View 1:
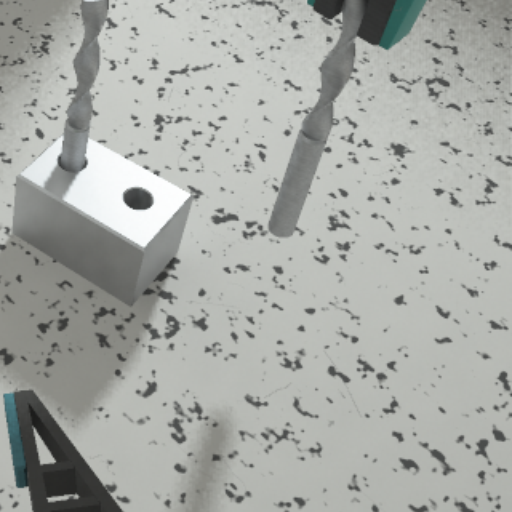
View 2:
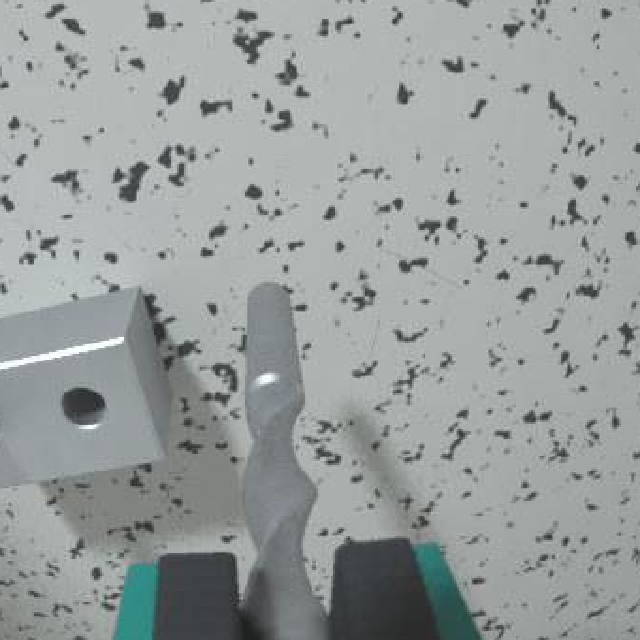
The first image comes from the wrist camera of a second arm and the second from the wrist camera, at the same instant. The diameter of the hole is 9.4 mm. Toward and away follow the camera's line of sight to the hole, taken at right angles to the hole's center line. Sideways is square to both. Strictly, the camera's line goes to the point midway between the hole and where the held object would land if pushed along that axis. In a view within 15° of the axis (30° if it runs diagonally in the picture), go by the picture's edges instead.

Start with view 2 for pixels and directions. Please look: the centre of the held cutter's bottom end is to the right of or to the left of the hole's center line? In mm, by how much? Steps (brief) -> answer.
Leading end at (268, 301), hole at (83, 408)
Gap along the axis ≈ 2.4 mm
Pushed straight in, it lands at (267, 296)
Its miss has a component of 169.1 px to the right
Scale that way ≈ 5.07 px/mm
Offset = 169.1 / 5.07 = 33.4 mm
Answer: 33.4 mm right
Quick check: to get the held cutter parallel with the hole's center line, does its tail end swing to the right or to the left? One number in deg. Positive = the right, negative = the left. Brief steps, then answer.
Leading end at (268, 301)
50 mm back along its center line: (277, 444)
If it were straight, that would be at (299, 456)
The difference has a component of 24.2 px to the left
At about 8.27 px/mm, that's 24.2 / 8.27 = 2.9 mm
Its tail end leans asin(2.9 / 50) = 3° that way, so its leading end points to the right
Answer: +3
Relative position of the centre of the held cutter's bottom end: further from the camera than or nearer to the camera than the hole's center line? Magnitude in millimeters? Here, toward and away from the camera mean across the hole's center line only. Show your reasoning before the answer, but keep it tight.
View 2: leading end at (268, 301), hole at (83, 408)
View 1: leading end at (280, 230), hole at (138, 198)
Let g be the gap along the axis, d the offset away from view 2's camera, and s the offset to the right in view 2
s ≈ 33.3 mm
In view 2 it looks -29.5 mm out along the axis: 0.54 g + 0.82 d - 0.18 s = -29.5
In view 1 it looks -0.1 mm out along the axis: 0.68 g - 0.52 d - 0.52 s = -0.1
Solving: g = 2.3 mm, d = -30.2 mm
Answer: 30.2 mm nearer
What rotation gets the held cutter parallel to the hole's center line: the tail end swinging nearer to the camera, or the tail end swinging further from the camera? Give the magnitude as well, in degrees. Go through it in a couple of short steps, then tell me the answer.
Leading end at (268, 301)
50 mm back along its center line: (277, 444)
If it were straight, that would be at (299, 456)
The difference has a component of 8.7 px nearer to the camera
At about 7.02 px/mm, that's 8.7 / 7.02 = 1.2 mm
Its tail end leans asin(1.2 / 50) = 1° that way, so its leading end points further from the camera
Answer: 1° further
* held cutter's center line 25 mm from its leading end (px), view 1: (300, 171)
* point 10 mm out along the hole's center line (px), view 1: (143, 177)
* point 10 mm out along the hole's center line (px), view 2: (74, 434)
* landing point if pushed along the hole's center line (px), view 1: (278, 235)
